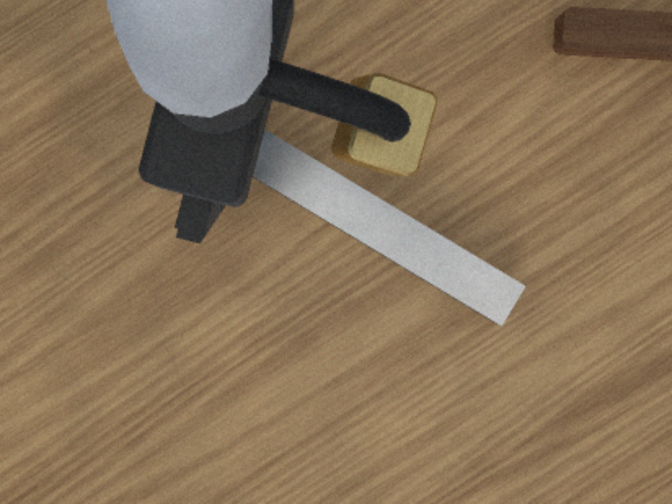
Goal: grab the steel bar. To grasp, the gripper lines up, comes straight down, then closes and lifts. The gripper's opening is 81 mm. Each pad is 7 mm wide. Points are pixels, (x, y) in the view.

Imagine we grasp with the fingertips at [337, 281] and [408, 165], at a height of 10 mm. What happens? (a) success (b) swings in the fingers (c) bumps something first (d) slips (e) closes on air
a
